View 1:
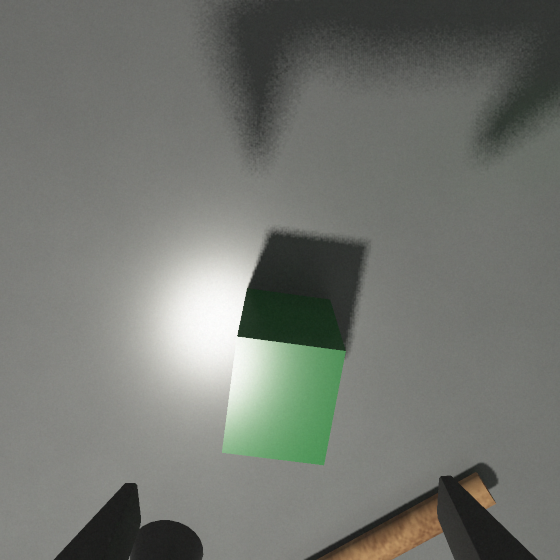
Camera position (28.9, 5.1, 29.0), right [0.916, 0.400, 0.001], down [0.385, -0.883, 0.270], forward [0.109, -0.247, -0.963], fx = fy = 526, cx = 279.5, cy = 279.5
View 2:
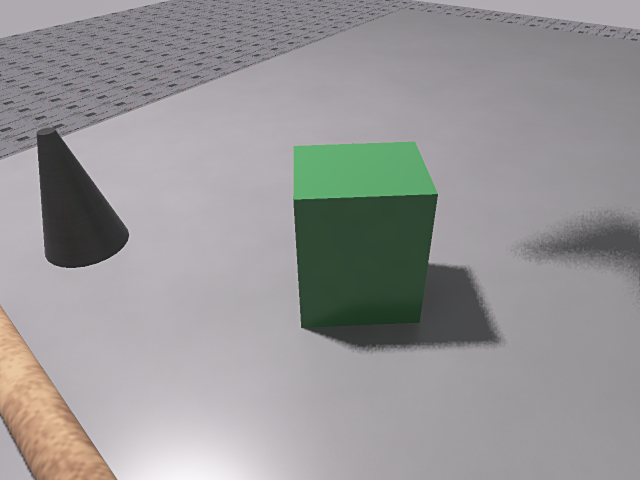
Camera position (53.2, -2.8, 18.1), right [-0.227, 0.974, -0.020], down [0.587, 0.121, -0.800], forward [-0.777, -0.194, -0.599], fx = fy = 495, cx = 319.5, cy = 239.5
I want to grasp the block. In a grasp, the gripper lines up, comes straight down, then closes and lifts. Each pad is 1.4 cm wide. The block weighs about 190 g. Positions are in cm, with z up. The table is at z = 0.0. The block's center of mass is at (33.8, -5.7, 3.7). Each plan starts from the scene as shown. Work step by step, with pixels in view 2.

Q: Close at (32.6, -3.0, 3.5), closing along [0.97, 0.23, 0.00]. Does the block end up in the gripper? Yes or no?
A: Open fingertips: (403, 189) and (429, 287)
Their height above the table: 3.5 cm
Way in: clear.
The fingers overlap it by 4.0 cm from their tips.
Width at the pads: 4.8 cm
Once gripped, the pads press on it head-on.
Weight: about 190 g
Center of mass: (357, 235), 2.8 cm horizontally from the middle of where it's gripped
The pads can hold that.
Answer: Yes

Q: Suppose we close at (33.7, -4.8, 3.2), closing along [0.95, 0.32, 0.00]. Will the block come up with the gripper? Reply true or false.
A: Open fingertips: (363, 201) and (393, 303)
Their height above the table: 3.2 cm
Way in: clear.
The fingers overlap it by 4.3 cm from their tips.
Width at the pads: 4.8 cm
Once gripped, the pads press on it head-on.
Weight: about 190 g
Center of mass: (357, 235), 0.9 cm horizontally from the middle of where it's gripped
The pads can hold that.
Answer: true
